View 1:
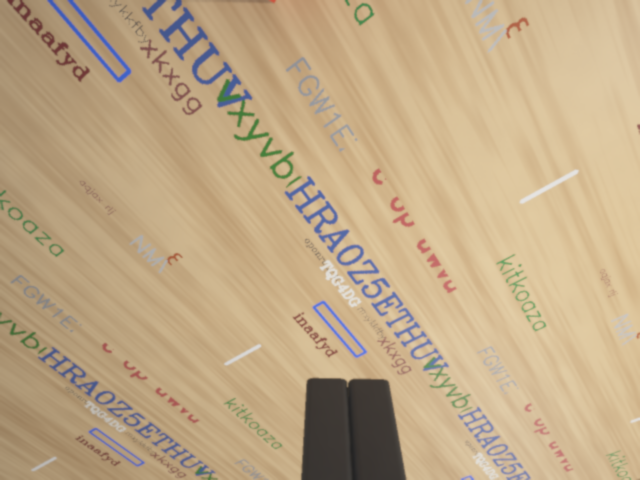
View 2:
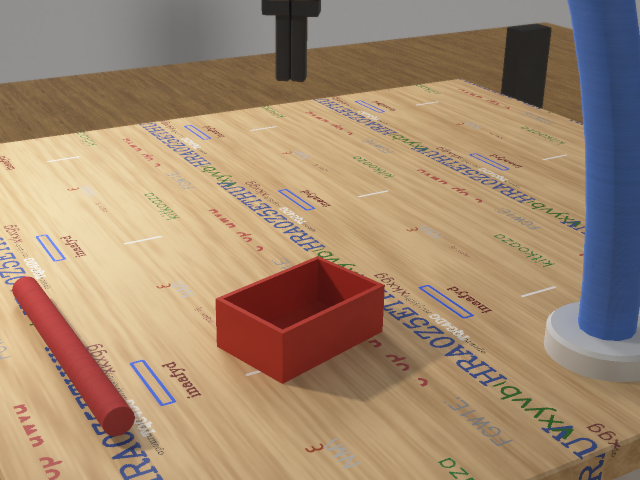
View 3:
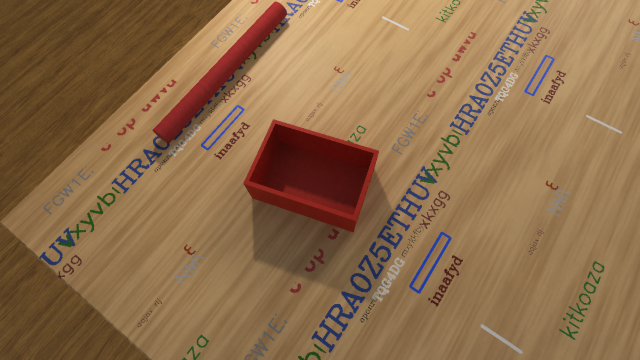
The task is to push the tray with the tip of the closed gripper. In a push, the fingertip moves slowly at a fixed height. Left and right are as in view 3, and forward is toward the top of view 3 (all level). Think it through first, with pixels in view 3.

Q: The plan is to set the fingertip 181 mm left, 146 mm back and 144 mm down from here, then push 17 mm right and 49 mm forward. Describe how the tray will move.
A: Center of mass: (313, 177)
Path: (292, 234) to (311, 186)
Looking along the push, its line passes 1 mm right of the center of mass.
That leaves almost no lever to turn it.
Answer: It slides along with almost no turn.
